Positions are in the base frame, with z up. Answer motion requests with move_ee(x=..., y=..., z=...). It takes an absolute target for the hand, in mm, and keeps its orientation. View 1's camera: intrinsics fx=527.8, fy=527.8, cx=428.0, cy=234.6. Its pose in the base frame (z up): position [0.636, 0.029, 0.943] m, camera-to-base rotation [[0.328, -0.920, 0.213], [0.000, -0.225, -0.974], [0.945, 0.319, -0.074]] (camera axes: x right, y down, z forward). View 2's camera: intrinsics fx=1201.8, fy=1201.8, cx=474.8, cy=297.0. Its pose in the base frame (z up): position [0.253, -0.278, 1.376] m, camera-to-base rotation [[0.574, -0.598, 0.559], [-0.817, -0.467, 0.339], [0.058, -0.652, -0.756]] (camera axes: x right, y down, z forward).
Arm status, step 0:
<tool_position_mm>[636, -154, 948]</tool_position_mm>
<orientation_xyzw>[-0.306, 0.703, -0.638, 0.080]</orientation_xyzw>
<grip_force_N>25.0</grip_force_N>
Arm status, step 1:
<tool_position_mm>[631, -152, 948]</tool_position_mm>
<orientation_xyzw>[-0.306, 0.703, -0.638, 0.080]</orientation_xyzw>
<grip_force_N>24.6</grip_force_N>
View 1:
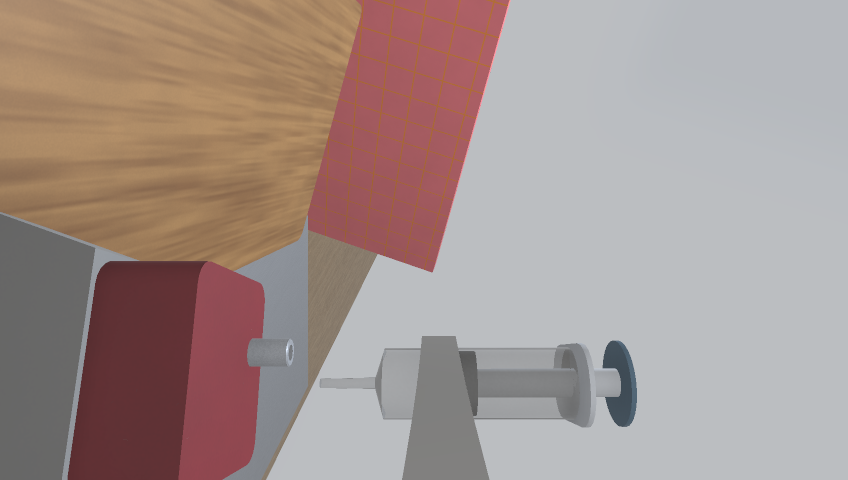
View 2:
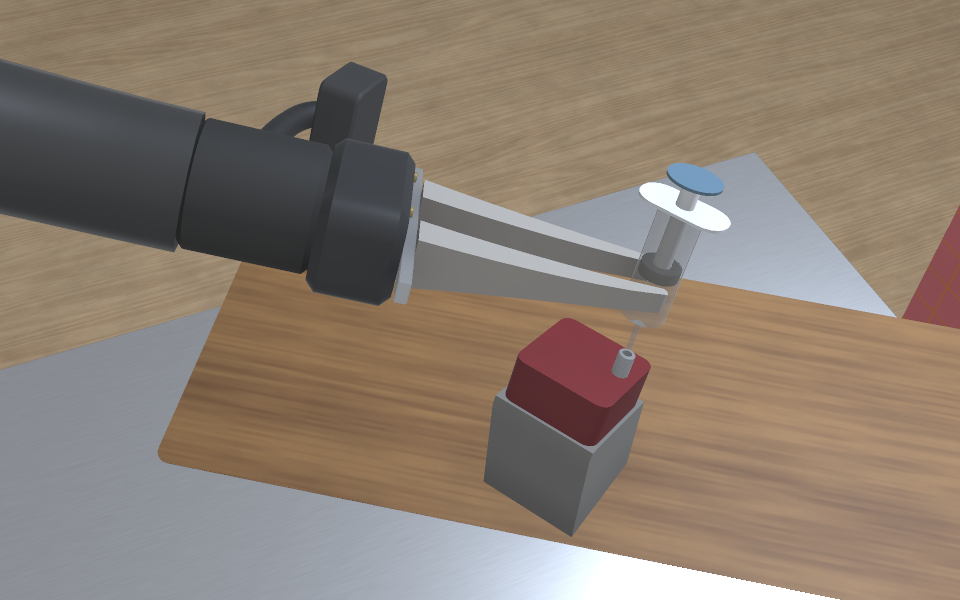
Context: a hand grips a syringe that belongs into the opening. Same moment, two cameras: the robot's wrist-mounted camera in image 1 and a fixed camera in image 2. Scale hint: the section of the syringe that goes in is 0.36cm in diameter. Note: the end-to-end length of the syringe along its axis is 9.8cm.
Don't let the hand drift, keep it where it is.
move_ee(x=631, y=-152, z=948)
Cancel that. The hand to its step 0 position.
move_ee(x=636, y=-154, z=948)
